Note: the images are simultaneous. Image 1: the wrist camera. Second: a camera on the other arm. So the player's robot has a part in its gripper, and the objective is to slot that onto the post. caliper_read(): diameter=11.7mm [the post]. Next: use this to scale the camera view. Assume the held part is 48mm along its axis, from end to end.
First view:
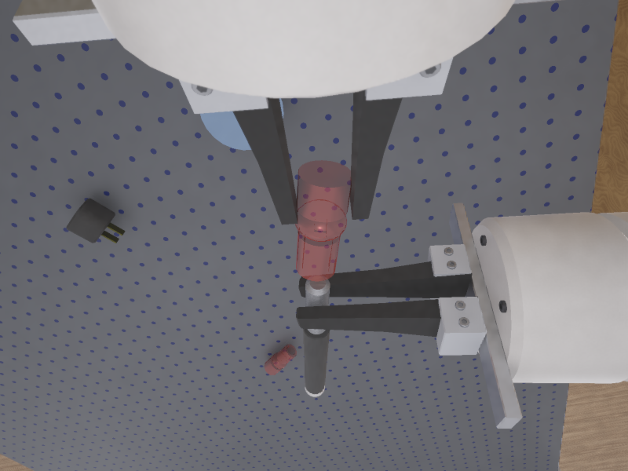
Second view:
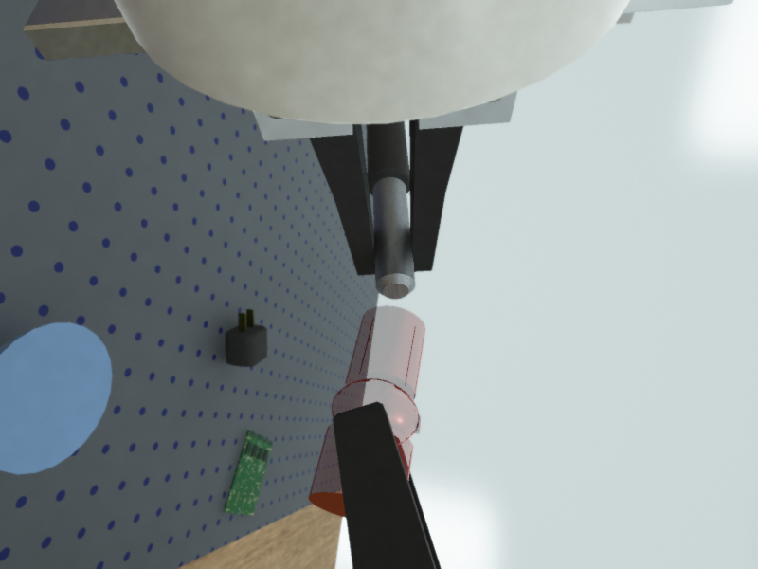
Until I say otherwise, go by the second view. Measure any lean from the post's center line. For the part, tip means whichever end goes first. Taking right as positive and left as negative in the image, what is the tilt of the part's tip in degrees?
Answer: 12°

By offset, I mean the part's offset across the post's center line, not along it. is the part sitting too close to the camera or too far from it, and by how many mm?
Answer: too far from the camera, 1.2 mm

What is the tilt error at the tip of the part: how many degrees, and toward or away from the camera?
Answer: 3° away from the camera

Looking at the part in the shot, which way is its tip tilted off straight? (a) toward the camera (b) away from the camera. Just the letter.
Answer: b

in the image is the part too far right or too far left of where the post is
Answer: too far left
